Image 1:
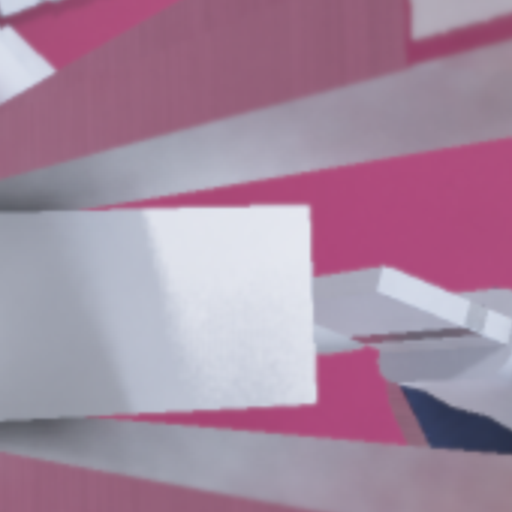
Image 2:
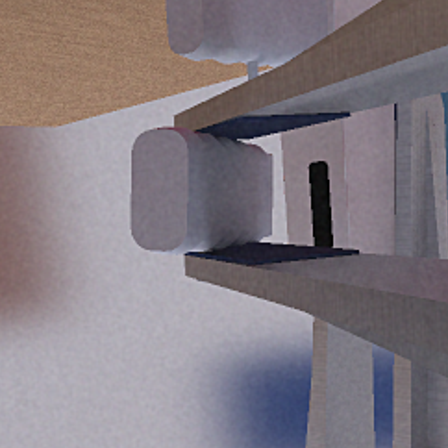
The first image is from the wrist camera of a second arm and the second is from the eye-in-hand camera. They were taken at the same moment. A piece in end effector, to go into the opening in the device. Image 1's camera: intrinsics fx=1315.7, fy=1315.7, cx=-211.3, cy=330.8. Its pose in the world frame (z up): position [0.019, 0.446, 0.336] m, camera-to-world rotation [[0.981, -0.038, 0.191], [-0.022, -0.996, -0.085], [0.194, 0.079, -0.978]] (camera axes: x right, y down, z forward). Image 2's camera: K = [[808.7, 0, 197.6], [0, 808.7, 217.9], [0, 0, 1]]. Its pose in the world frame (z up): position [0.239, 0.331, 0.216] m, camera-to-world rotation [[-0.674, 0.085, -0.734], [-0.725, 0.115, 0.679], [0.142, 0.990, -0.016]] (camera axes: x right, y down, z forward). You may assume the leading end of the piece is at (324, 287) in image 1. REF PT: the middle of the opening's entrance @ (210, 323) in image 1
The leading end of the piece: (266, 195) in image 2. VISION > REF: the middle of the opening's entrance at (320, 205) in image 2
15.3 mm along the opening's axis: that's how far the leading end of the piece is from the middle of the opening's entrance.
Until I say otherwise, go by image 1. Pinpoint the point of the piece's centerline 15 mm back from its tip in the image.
(438, 333)

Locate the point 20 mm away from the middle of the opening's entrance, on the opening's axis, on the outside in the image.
(385, 316)

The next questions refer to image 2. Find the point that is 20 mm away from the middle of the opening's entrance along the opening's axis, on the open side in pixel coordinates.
(266, 211)

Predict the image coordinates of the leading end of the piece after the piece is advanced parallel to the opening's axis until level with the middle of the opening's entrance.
(307, 192)

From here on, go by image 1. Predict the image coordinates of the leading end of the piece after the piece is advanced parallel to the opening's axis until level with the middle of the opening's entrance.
(192, 291)

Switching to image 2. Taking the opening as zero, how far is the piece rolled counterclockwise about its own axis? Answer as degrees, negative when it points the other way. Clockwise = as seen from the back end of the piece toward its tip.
-4

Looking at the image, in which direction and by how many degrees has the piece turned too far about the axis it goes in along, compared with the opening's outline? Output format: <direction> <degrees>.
clockwise 4

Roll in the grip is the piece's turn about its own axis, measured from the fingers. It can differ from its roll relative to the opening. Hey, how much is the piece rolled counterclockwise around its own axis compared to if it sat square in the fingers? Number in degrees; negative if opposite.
-4

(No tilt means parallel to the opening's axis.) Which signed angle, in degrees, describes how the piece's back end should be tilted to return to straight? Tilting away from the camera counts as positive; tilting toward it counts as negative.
+22°

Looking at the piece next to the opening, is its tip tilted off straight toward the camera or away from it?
Its tip is tilted off away from the camera.

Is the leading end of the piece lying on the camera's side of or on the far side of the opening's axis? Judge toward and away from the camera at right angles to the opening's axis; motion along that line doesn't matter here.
far side

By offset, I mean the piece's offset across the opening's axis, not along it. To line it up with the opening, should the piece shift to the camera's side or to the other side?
the camera's side

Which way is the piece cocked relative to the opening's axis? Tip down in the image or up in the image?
down

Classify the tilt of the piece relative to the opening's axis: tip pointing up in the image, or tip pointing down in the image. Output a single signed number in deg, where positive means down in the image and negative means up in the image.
2
